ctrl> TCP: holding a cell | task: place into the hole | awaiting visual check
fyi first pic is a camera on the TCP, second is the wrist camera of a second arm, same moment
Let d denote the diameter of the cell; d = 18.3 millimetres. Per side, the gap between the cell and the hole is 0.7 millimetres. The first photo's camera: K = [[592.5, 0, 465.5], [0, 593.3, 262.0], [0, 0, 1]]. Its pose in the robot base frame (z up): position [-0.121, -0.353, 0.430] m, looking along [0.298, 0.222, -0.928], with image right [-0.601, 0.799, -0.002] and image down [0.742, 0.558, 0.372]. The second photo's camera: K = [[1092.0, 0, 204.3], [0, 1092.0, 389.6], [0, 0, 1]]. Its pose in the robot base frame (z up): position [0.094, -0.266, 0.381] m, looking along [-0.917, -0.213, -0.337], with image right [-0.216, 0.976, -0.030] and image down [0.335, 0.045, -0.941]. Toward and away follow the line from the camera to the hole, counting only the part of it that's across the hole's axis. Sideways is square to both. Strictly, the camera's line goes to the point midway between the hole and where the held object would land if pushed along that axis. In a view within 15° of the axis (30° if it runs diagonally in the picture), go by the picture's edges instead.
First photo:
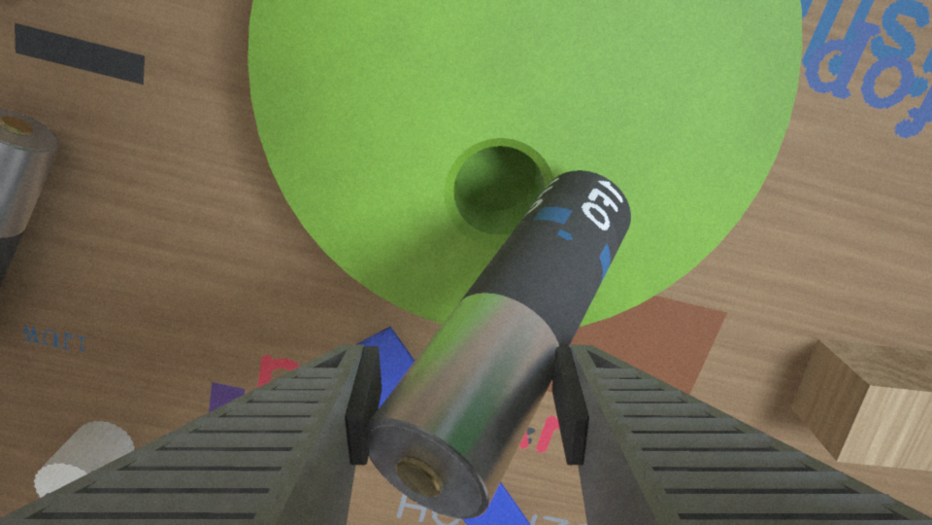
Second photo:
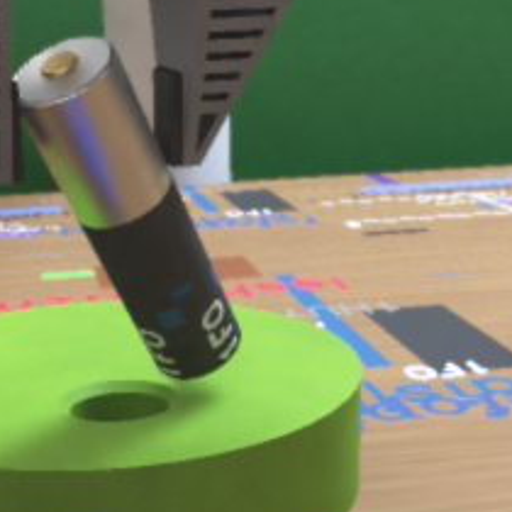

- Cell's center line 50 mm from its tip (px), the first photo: (475, 387)
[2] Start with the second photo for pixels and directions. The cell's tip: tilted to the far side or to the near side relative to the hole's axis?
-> Far side
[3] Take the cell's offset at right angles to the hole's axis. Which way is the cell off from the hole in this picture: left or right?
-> right
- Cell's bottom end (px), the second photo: (198, 346)
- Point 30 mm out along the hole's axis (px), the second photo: (109, 249)
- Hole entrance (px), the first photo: (499, 194)
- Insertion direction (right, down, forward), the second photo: [0.03, 0.94, 0.34]
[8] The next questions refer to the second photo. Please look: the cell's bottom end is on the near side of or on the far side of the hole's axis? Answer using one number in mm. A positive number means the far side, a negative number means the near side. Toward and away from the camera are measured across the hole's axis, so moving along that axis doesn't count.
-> 5.2
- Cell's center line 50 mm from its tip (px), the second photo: (98, 145)
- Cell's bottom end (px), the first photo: (585, 210)
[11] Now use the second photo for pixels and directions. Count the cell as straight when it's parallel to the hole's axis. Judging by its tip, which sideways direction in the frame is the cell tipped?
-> Right
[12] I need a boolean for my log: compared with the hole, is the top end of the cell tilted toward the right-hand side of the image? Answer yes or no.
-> no
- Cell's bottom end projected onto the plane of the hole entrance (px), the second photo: (199, 387)
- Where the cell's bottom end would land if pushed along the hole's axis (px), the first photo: (578, 198)
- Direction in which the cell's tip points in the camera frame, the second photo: [0.33, 0.65, 0.69]
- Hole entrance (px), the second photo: (118, 399)
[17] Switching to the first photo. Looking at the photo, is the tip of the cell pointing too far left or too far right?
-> It's pointing too far right.
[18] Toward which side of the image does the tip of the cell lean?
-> Right
